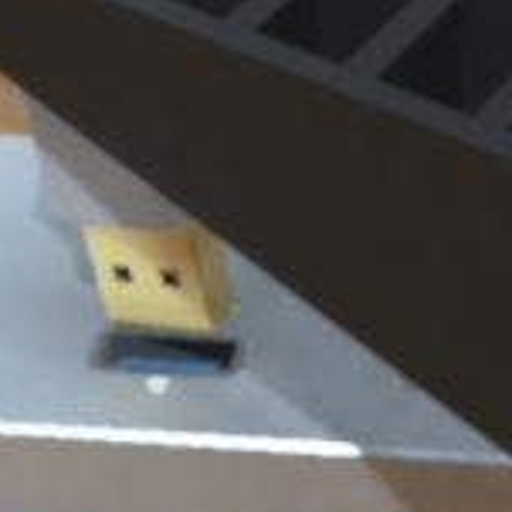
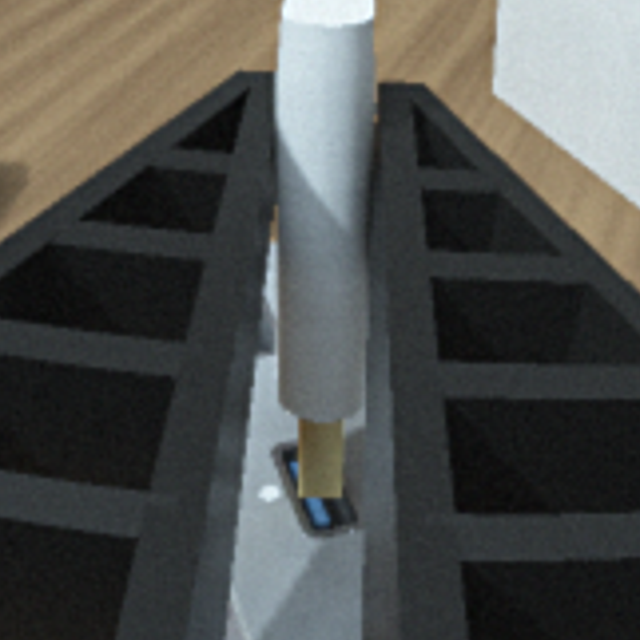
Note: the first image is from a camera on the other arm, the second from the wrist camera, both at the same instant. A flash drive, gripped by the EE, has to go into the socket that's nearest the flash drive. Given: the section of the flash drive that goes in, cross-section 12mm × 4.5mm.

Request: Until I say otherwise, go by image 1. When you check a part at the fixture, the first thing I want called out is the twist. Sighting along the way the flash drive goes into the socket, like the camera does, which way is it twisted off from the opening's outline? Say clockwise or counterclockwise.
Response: clockwise
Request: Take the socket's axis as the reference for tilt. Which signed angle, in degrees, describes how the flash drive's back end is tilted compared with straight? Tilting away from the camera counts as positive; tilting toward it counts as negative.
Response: +3.6°
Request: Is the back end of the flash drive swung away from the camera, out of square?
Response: Yes
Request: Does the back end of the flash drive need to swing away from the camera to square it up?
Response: No
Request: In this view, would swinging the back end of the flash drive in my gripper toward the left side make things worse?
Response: Yes
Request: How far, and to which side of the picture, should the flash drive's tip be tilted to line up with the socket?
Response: 10.2° to the left
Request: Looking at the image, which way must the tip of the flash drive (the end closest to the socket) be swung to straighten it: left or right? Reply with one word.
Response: left
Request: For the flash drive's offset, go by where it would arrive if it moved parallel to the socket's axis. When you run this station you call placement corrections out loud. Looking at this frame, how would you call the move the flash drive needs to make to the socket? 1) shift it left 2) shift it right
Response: 1
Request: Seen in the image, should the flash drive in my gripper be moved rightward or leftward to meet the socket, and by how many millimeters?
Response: Leftward, 0.7 mm
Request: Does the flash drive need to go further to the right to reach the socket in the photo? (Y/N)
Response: N
